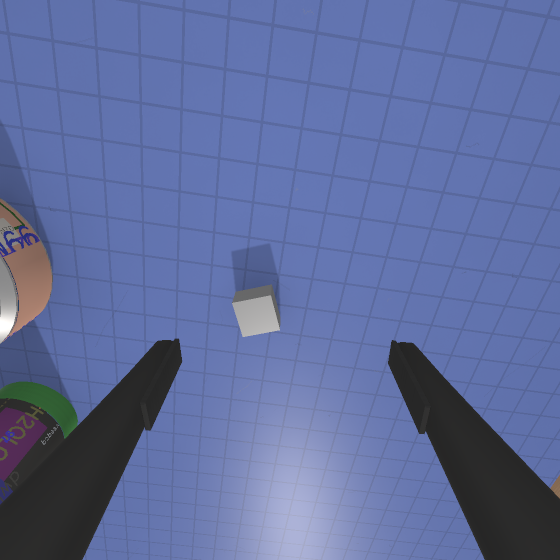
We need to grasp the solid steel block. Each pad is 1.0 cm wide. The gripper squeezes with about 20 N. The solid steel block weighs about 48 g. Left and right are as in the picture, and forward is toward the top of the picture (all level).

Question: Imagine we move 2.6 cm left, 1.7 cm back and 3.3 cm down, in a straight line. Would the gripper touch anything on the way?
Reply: No

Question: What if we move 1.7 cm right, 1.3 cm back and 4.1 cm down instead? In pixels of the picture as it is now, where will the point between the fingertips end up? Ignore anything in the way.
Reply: [319, 323]

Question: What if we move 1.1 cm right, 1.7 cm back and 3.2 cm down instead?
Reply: [309, 340]

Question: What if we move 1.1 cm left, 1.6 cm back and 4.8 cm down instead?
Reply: [262, 320]
